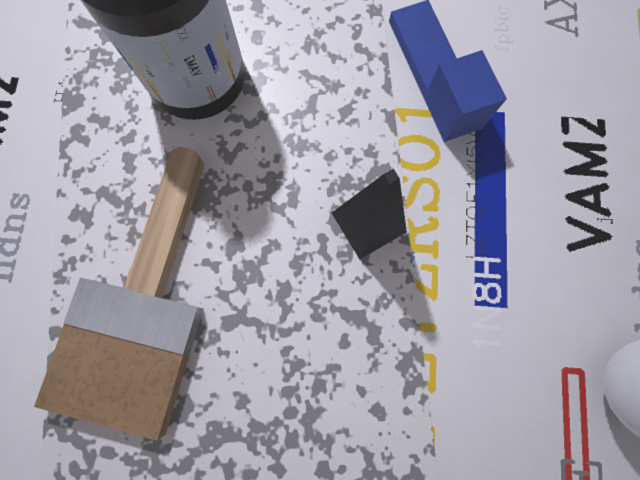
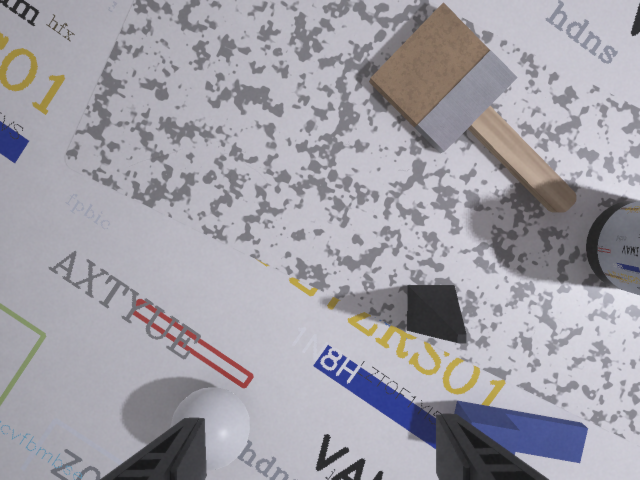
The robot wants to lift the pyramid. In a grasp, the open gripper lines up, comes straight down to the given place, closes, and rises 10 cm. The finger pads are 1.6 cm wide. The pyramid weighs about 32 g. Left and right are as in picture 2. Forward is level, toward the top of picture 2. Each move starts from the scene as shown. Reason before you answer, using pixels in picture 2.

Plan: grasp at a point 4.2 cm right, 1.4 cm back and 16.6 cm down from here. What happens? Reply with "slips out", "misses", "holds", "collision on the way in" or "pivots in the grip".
Open fingertips: [339, 332] and [442, 331]
Their height above the table: 5.9 cm
Way in: a finger hits the pyramid at [457, 343].
Answer: collision on the way in

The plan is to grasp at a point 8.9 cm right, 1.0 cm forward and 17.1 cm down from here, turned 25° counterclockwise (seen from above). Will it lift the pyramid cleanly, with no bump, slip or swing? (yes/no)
Open fingertips: [421, 313] and [513, 270]
Their height above the table: 5.4 cm
Way in: clear.
The fingers overlap it by 0.9 cm from their tips.
They only catch its edge, so the first finger pushes it aside.
Answer: no
